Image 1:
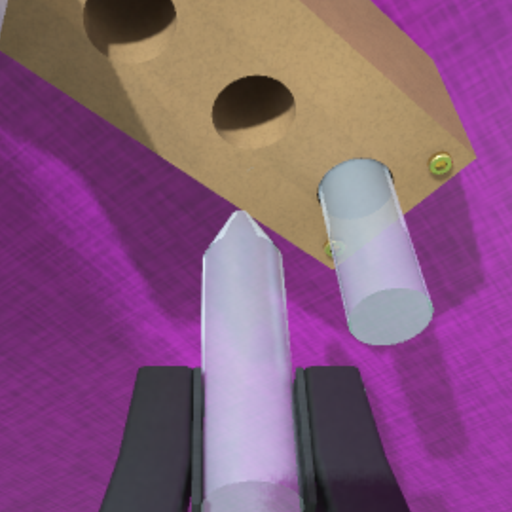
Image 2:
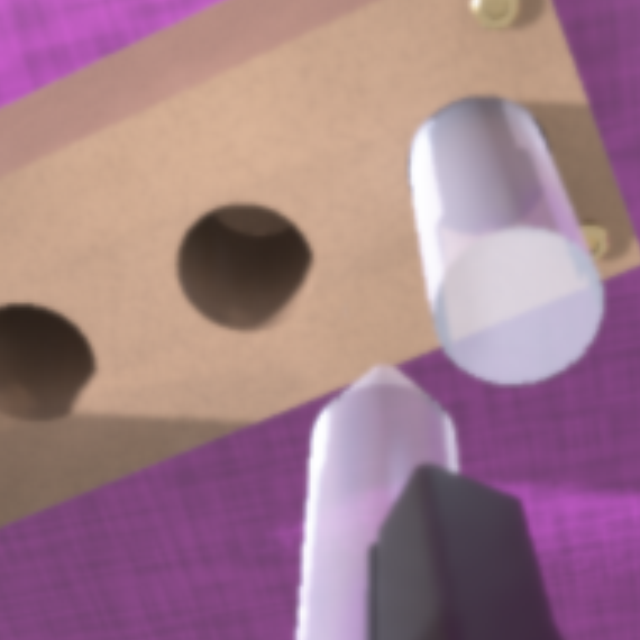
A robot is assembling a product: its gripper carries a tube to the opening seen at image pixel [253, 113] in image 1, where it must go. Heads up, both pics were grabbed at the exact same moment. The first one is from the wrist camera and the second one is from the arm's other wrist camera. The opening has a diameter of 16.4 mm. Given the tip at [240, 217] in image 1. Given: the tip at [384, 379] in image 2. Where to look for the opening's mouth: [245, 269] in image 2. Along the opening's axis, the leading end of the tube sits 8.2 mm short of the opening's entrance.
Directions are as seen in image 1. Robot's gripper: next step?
Tilt the tube's back end 3° to the right, pivoting on its tip. Shift the tube 5.4 mm to the right and 18.5 mm nearer to the camera. Then push it straight in.
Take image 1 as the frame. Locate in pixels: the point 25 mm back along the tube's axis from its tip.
[244, 305]
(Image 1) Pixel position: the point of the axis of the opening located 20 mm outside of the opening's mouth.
[263, 177]
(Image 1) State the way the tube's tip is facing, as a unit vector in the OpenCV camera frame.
[0.00, -0.74, 0.67]
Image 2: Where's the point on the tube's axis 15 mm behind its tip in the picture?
[384, 450]
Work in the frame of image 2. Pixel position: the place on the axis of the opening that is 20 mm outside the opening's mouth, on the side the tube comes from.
[235, 346]
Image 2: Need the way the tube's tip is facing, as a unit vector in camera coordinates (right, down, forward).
[0.00, -0.58, 0.81]
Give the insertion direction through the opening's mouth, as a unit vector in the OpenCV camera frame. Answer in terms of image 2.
[-0.03, -0.55, 0.84]
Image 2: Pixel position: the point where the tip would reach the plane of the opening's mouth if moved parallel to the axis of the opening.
[382, 347]
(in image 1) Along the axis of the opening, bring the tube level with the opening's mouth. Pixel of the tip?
[237, 192]
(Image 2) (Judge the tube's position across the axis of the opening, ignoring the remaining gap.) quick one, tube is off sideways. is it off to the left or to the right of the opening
to the right
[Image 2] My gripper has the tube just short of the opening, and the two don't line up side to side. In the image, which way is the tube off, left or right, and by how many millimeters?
Right, 16.6 mm
